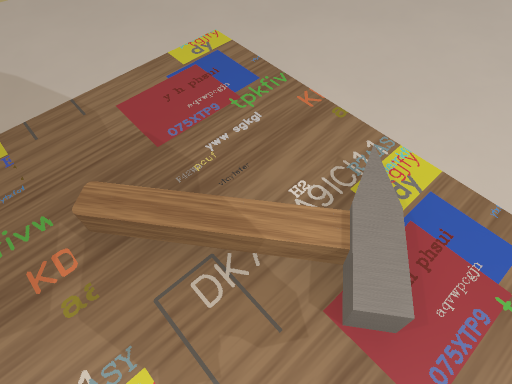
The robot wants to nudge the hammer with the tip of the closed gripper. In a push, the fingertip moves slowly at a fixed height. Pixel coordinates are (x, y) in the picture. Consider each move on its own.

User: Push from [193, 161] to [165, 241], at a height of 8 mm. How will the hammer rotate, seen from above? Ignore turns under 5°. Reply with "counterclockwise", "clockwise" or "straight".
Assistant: counterclockwise

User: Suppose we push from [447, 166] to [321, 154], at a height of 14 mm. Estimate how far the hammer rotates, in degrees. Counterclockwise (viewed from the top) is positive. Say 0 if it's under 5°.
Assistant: 32

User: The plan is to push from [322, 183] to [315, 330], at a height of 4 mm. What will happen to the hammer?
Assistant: It slides, and turns counterclockwise by about 60° (seen from above).

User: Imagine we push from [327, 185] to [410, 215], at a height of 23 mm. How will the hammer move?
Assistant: It slides, and turns clockwise by about 45° (seen from above).

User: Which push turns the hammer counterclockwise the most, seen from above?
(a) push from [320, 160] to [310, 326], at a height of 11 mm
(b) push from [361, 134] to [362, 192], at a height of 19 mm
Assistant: (a)

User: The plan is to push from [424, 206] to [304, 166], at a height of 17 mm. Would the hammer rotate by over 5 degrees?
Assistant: Yes.
